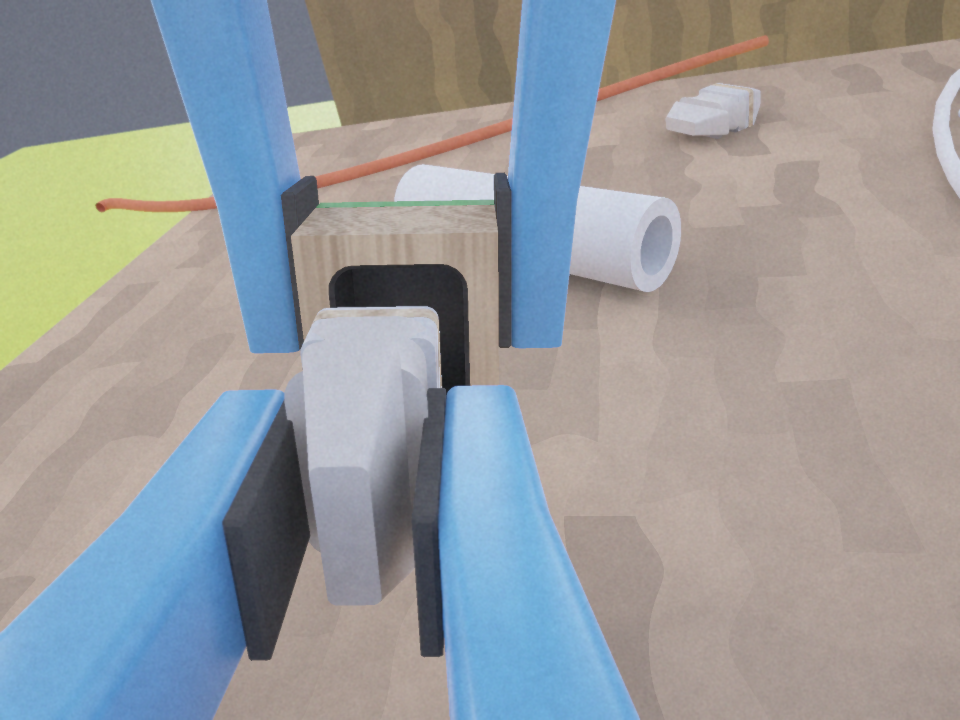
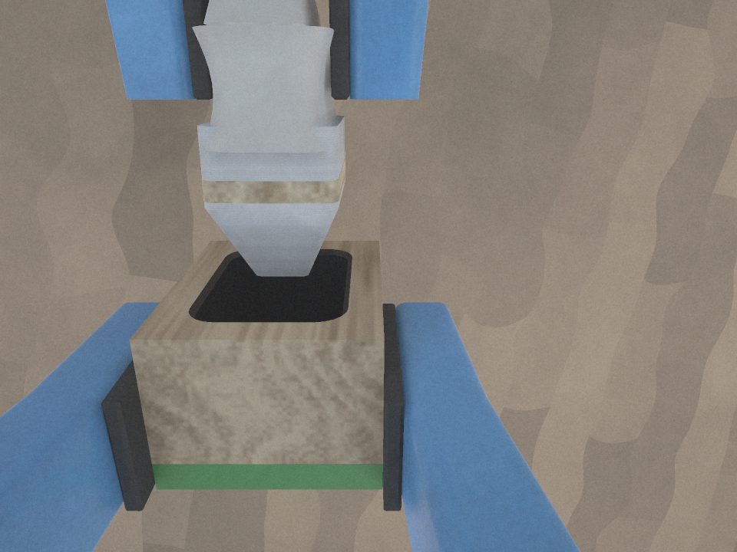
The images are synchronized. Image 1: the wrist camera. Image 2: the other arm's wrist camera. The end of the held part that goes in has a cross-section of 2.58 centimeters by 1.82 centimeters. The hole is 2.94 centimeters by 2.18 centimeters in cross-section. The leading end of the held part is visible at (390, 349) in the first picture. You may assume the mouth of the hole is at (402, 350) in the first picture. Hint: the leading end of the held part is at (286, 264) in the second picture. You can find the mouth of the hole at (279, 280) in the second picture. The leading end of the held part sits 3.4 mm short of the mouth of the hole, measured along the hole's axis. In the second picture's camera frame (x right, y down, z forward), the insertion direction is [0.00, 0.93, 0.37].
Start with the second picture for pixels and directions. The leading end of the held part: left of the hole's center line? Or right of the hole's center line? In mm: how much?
1 mm right
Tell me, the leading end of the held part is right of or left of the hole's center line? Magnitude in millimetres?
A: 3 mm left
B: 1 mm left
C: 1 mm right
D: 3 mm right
C
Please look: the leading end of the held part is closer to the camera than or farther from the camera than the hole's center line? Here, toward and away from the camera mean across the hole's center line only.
Closer
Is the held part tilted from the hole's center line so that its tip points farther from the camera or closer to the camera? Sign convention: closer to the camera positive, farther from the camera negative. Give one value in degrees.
3
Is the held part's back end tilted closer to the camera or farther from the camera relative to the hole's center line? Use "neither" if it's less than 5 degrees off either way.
neither
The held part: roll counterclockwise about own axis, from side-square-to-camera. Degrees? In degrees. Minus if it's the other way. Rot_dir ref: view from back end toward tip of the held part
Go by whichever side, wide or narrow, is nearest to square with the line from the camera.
-9
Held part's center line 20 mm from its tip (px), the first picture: (376, 411)
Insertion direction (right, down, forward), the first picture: [-0.01, -0.41, 0.91]
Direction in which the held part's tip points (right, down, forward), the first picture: [-0.01, -0.46, 0.89]
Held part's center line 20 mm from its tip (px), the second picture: (281, 138)
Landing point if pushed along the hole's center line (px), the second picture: (287, 283)
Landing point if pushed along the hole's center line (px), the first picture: (392, 342)
